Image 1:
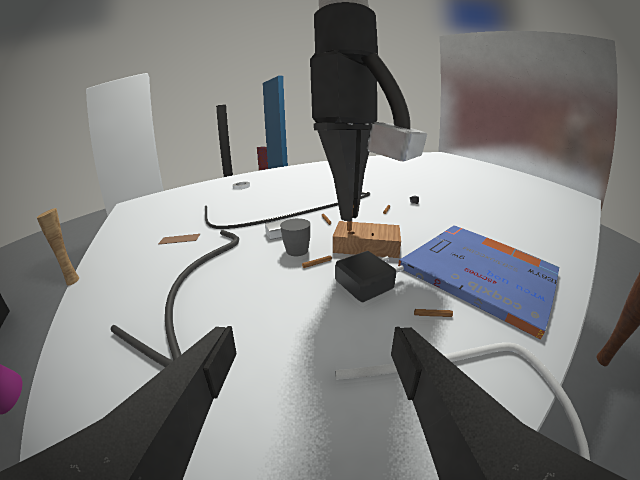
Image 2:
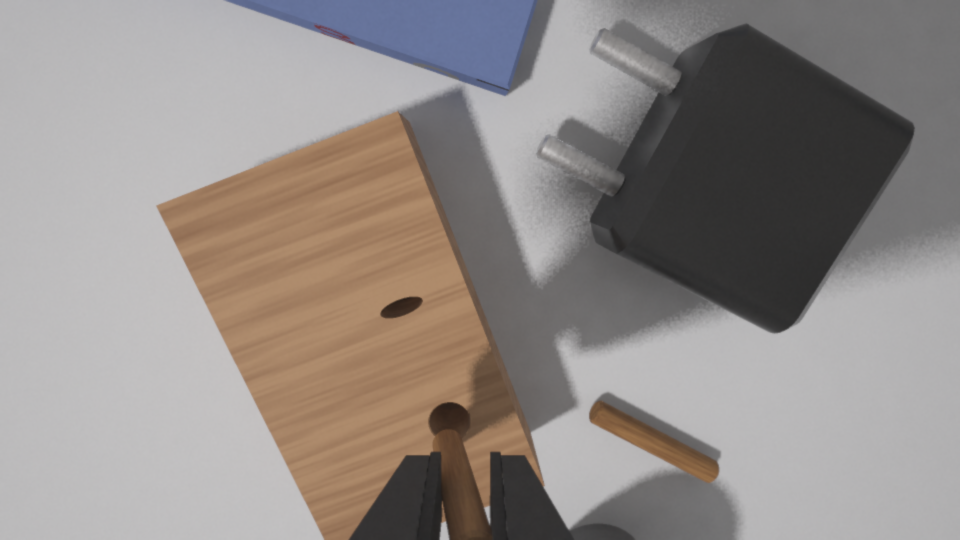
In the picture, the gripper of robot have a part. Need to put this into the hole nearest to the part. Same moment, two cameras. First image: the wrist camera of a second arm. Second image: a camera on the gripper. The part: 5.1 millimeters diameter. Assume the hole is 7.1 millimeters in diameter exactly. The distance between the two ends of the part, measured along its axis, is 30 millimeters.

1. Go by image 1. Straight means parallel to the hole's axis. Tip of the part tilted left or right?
Left

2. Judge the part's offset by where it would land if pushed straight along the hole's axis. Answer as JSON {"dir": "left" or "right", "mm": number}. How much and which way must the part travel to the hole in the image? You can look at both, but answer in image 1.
{"dir": "right", "mm": 2.2}

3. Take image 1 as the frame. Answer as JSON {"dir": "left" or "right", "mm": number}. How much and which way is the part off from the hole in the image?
{"dir": "left", "mm": 2.2}

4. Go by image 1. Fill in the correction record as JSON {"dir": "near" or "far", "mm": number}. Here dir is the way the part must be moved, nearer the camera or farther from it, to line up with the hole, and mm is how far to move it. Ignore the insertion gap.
{"dir": "near", "mm": 1.6}

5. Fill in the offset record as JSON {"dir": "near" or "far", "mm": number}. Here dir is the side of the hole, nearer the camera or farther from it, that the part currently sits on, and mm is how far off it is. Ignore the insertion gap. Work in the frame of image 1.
{"dir": "far", "mm": 1.6}

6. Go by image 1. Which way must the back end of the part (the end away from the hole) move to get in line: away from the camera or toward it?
Away from the camera
